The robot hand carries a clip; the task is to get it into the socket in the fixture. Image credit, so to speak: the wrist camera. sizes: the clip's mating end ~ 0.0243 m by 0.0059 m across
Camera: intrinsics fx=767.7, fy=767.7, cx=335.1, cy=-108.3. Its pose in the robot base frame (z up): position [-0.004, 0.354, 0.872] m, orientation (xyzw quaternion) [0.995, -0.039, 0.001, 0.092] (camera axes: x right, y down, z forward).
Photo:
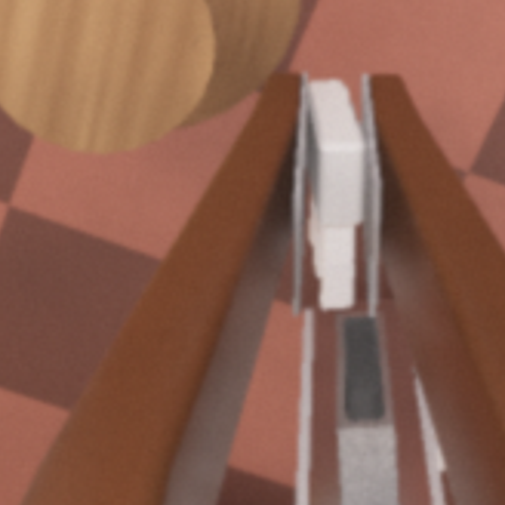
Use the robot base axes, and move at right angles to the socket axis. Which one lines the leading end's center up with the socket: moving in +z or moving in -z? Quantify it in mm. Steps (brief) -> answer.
Move right ≈ 5.5 mm, along [1.00, -0.03, -0.02]
Move away from the camera ≈ -12.2 mm, along [-0.02, 0.00, -1.00]
z: 5.5 × -0.02 + -12.2 × -1.0 = 12.1 mm
=> +z, 12.1 mm

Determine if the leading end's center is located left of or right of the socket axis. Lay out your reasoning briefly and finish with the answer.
Leading end at (329, 270), socket at (362, 364)
Gap along the axis ≈ 11.8 mm
Pushed straight in, it lands at (332, 320)
Its miss has a component of 27.4 px left
Scale that way ≈ 4.95 px/mm
Offset = 27.4 / 4.95 = 5.5 mm
=> Left

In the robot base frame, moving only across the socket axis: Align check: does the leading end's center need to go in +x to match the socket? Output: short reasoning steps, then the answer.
Move right ≈ 5.5 mm, along [1.00, -0.03, -0.02]
Move away from the camera ≈ -12.2 mm, along [-0.02, 0.00, -1.00]
x: 5.5 × 1.0 + -12.2 × -0.02 = 5.7 mm
=> Yes

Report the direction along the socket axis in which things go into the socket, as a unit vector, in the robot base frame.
[-0.03, -1.00, 0.00]

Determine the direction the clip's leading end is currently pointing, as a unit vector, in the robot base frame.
[-0.10, -0.99, 0.00]

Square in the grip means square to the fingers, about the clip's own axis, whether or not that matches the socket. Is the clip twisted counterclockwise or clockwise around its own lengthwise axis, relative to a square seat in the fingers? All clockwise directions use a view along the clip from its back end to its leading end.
Counterclockwise

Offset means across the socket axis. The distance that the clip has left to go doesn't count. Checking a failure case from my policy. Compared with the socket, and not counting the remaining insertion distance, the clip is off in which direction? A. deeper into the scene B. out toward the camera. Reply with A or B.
A

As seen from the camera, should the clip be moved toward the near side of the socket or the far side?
near

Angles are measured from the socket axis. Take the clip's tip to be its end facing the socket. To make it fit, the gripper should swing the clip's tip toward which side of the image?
Right

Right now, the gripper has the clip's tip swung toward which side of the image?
Left

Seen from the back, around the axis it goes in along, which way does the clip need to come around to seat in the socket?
Clockwise

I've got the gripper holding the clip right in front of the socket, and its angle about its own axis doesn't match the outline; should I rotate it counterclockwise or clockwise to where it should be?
Rotate it 8° clockwise.

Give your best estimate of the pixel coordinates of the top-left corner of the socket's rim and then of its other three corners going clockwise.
(343, 317), (376, 315), (385, 419), (345, 421)

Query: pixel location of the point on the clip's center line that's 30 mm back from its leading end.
(332, 136)

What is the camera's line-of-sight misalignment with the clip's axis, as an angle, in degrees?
53°

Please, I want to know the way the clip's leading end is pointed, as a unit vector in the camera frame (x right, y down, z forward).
[-0.02, 0.98, 0.19]

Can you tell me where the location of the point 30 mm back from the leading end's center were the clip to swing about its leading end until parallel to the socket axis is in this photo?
(321, 136)
